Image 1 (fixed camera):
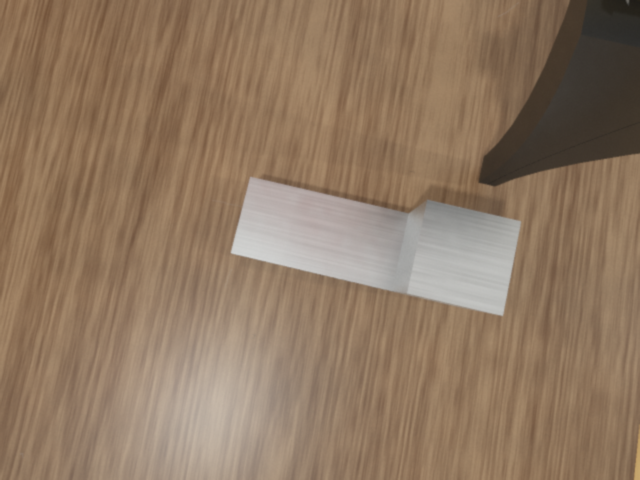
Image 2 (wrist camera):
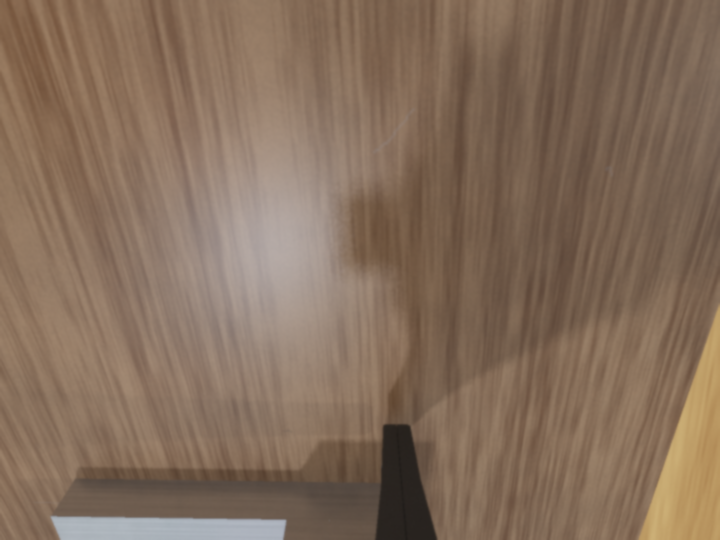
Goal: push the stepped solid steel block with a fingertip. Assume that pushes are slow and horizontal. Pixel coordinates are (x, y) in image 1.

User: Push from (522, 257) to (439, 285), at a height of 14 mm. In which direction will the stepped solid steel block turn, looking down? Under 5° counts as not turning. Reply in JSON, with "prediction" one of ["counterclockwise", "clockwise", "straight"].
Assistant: {"prediction": "clockwise"}
